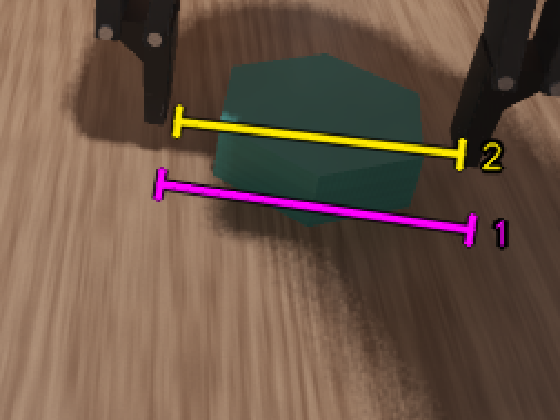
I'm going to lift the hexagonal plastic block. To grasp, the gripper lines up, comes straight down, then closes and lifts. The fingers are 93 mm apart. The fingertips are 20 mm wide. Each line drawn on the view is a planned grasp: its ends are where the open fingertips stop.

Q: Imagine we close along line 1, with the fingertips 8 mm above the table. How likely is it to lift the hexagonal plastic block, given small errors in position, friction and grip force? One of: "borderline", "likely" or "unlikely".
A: unlikely
